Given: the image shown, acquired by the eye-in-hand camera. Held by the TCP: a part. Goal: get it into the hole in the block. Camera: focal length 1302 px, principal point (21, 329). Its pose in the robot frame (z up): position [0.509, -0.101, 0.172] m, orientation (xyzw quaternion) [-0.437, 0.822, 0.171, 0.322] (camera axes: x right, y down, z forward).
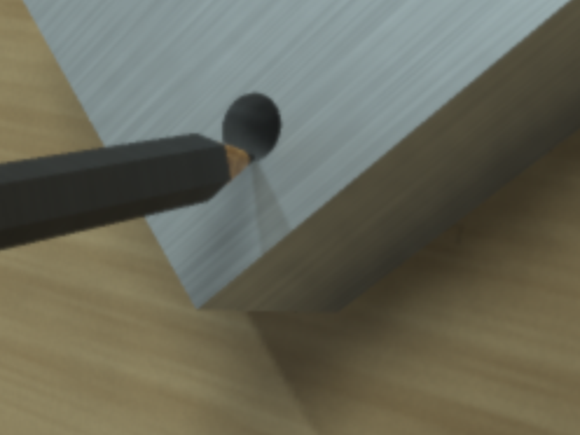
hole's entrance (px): (250, 127)
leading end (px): (252, 157)
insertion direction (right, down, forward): [0.68, 0.00, 0.73]
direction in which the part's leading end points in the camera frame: [0.62, -0.19, 0.76]
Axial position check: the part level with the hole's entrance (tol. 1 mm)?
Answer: yes
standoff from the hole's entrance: 0.000 m
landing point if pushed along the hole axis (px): (253, 157)
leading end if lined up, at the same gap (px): (249, 127)
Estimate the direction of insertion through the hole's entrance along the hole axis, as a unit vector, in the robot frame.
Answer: [0.00, 0.00, -1.00]
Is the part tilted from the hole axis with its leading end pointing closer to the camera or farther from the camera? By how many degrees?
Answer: 6° farther
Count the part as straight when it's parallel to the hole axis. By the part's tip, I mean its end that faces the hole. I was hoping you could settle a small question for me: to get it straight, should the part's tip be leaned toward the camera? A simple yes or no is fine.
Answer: Yes
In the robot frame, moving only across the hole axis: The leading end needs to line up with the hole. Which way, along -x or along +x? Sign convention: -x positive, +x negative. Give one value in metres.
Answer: -0.003
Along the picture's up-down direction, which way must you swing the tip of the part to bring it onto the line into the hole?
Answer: Downward
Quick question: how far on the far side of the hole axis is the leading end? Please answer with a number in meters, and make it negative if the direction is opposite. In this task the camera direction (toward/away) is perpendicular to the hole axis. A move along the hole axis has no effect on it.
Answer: -0.001
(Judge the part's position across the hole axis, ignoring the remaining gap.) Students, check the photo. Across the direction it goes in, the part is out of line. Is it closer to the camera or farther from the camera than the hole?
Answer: Closer
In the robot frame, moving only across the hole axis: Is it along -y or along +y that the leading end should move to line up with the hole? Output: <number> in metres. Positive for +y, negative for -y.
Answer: -0.002
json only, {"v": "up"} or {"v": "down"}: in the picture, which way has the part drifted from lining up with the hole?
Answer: {"v": "down"}
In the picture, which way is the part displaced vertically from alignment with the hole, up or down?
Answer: Down
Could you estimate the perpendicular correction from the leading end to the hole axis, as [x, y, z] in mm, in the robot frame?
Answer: [3.2, -1.8, 0.0]
